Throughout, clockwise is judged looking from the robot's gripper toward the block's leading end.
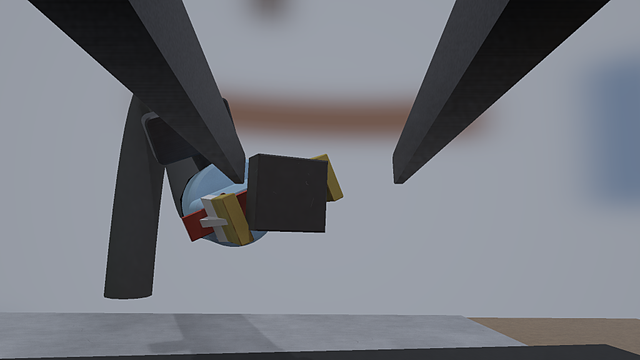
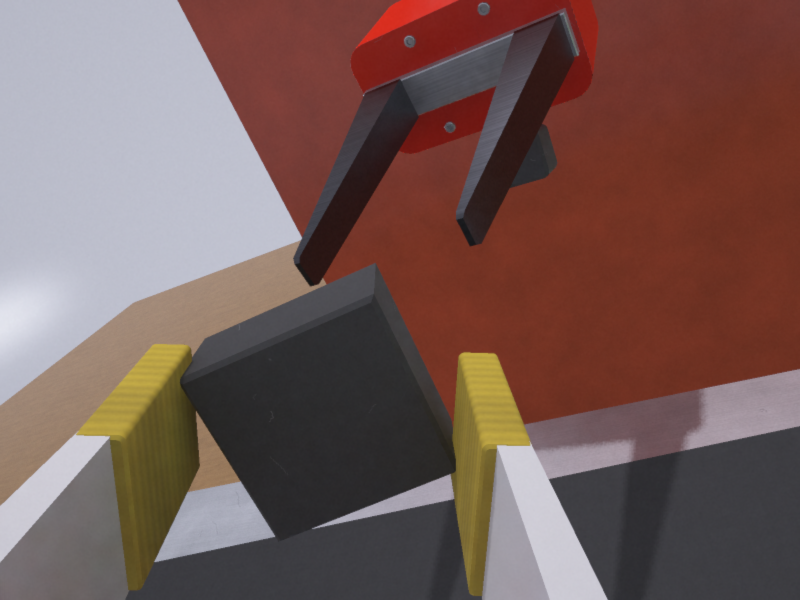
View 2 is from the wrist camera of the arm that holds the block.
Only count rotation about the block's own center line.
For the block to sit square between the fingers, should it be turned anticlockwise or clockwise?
clockwise
